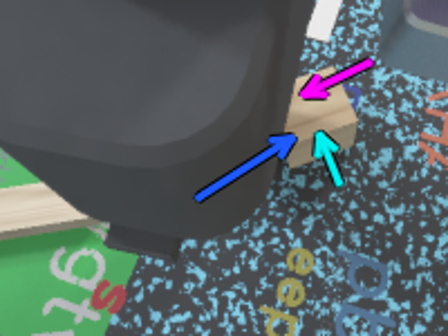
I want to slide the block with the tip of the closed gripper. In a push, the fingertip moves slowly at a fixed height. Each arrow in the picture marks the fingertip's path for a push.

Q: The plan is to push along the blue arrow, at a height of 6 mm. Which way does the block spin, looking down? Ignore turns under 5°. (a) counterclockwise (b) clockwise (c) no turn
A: c
